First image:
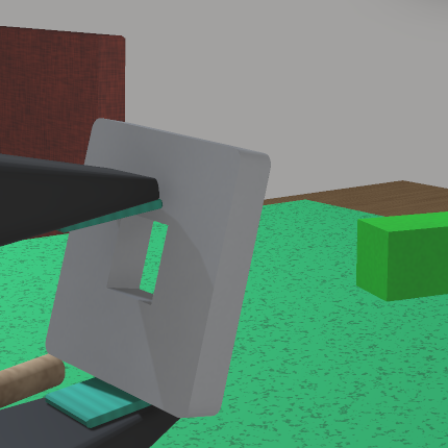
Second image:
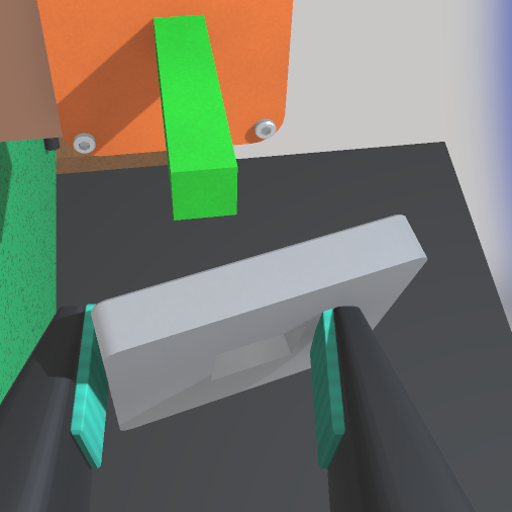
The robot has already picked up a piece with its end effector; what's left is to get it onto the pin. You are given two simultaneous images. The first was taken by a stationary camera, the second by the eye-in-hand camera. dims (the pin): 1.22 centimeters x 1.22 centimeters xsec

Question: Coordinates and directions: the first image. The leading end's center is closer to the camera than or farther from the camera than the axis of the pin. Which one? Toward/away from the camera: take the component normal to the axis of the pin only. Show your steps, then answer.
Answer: The first image: leading end at (169, 259), pin at (371, 259)
The second image: leading end at (241, 313), pin at (204, 194)
Let g be the gap along the axis, d the offset away from the first image's camera, and s the offset downward in the first image
s ≈ -3.5 mm
In the first image it looks 33.2 mm out along the axis: 0.9 g + 0.44 d = 33.2
In the second image it looks 17.7 mm out along the axis: 0.69 g - 0.72 d + 0.11 s = 17.7
Solving: g = 33.5 mm, d = 7.0 mm
Answer: Farther
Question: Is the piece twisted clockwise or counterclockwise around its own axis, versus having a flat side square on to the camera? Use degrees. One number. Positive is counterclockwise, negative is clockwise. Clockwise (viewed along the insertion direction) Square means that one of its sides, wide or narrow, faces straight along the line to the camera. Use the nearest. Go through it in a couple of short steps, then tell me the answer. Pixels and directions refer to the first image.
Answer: Across its leading end, its midline runs from (143, 382) to (195, 137)
Square to the camera, that would run from (155, 386) to (182, 136)
So it's rolled about 9° clockwise
Answer: -9
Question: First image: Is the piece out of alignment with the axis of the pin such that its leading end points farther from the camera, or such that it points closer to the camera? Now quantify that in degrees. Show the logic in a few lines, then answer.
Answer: If it were straight, the piece would be seen about 74° from end-on
It's seen about 54° from end-on
Its tail end leans 74 - 54 = 20° closer to the camera, so its leading end points farther from the camera
Answer: 20° farther
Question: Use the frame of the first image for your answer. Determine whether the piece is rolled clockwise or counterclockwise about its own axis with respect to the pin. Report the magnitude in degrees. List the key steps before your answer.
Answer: Across its leading end, its midline runs from (143, 382) to (195, 137)
Matched to the pin, that would run from (143, 382) to (195, 137)
So it's rolled about 0°
Answer: 0°
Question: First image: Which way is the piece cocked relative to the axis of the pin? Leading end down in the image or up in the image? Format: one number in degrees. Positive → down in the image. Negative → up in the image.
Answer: 7
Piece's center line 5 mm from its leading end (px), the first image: (143, 257)
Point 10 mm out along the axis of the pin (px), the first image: (319, 265)
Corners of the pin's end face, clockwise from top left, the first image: (357, 219), (388, 231), (386, 301), (356, 285)
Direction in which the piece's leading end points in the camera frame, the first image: [0.61, 0.17, 0.77]
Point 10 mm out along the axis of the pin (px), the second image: (211, 233)
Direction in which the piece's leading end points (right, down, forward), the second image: [-0.33, -0.82, 0.47]
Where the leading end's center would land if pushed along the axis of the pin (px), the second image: (213, 162)
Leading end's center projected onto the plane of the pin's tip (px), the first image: (353, 241)
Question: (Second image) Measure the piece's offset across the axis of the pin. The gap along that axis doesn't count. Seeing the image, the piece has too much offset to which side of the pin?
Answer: The right
